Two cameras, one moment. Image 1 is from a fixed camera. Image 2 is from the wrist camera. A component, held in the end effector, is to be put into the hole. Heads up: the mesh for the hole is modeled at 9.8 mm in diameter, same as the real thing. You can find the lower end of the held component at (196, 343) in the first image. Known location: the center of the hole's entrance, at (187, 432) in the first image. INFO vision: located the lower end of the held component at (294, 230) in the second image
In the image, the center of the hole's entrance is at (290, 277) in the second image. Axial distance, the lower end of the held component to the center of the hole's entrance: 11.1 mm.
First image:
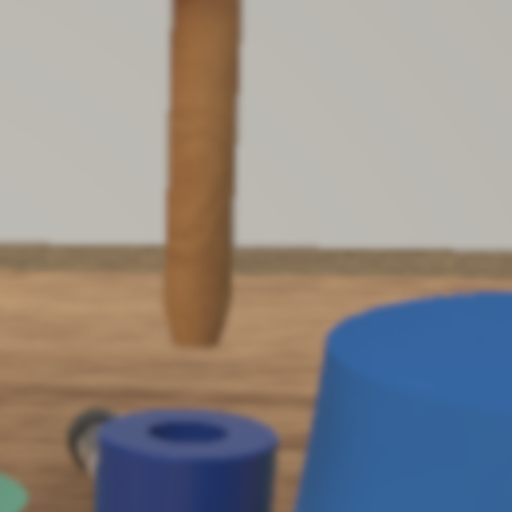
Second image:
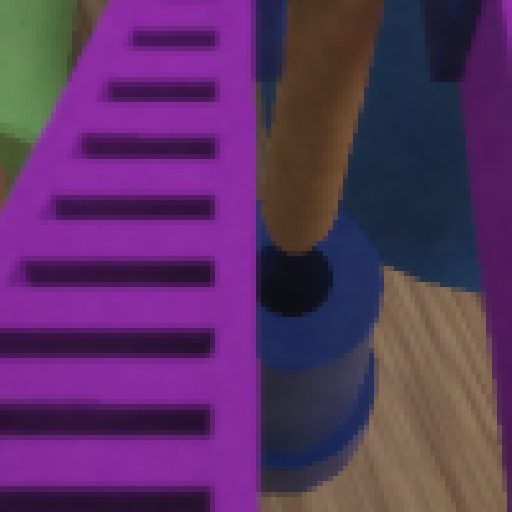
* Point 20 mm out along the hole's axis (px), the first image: (197, 269)
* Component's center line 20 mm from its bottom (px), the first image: (201, 176)
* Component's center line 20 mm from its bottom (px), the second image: (311, 140)
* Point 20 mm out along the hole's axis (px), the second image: (298, 195)
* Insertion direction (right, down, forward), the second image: [-0.01, 0.64, 0.77]
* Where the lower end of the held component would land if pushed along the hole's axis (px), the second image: (290, 274)
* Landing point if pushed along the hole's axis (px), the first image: (190, 432)
